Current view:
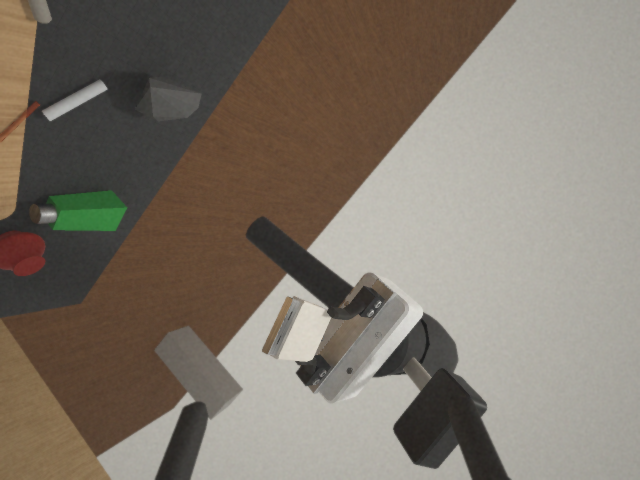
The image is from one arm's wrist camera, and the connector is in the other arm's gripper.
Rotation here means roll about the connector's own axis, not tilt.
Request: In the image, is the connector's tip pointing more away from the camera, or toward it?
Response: toward
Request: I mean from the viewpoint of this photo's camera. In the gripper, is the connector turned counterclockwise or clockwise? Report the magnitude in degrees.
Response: counterclockwise, 18 degrees
